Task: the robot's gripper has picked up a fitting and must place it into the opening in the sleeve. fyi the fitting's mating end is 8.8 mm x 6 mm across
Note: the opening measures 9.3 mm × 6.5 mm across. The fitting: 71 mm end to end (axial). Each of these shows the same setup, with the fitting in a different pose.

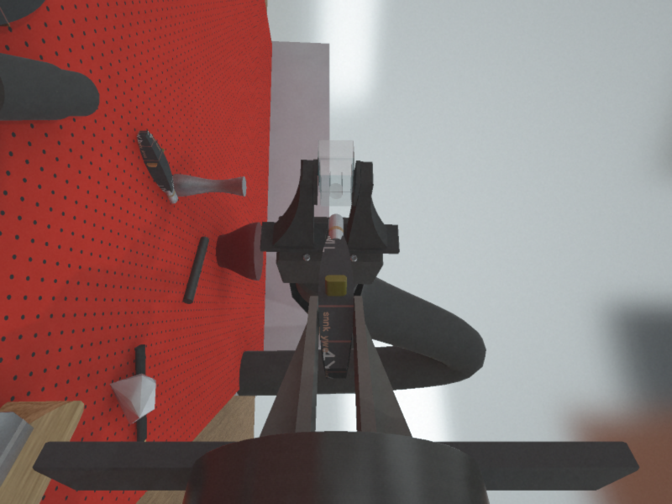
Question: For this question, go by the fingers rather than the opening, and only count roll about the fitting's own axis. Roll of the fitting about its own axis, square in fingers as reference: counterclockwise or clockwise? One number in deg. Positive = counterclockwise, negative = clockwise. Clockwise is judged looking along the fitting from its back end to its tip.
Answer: 0
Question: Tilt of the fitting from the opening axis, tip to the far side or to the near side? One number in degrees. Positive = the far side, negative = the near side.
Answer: 0
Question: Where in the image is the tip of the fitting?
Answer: (336, 221)
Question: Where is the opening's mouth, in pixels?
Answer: (335, 191)
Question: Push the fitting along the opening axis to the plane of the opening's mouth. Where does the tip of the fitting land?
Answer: (336, 191)

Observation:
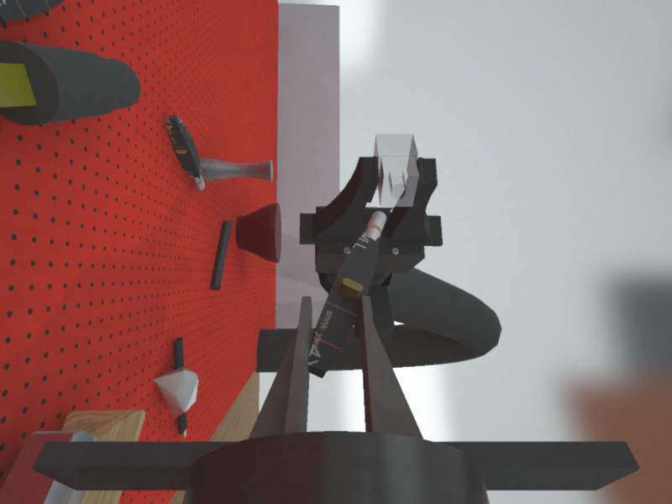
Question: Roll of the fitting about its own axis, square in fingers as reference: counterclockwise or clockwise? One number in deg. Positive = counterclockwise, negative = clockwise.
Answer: -13
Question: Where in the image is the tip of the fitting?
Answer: (378, 218)
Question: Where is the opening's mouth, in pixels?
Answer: (398, 191)
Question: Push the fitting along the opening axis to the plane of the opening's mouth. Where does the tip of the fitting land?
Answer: (375, 192)

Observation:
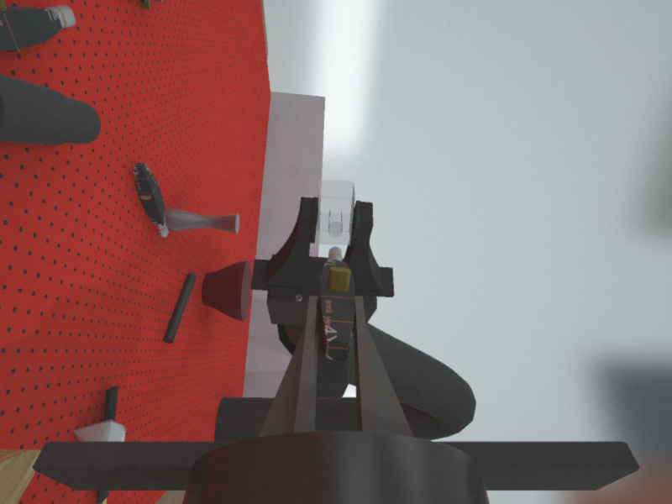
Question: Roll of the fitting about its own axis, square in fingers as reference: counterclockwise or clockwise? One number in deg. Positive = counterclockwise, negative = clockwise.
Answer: -6
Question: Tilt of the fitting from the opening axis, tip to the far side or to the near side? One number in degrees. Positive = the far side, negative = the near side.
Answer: 15
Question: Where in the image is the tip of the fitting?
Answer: (334, 255)
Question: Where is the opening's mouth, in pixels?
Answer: (335, 229)
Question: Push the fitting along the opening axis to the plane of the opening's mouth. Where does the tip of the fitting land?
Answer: (334, 241)

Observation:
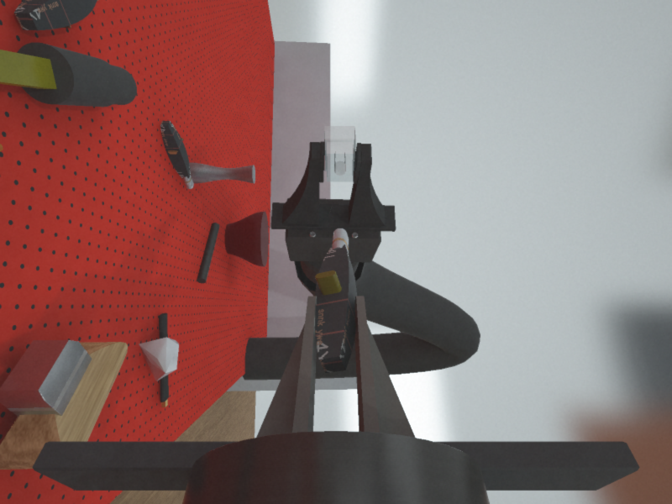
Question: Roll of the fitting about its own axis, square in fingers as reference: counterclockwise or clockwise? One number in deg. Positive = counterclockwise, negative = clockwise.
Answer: 16
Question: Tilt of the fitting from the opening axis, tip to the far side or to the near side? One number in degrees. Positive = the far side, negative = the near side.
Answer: 10
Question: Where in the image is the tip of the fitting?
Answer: (341, 236)
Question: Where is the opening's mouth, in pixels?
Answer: (340, 168)
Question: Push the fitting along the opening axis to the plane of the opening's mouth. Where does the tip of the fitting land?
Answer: (340, 168)
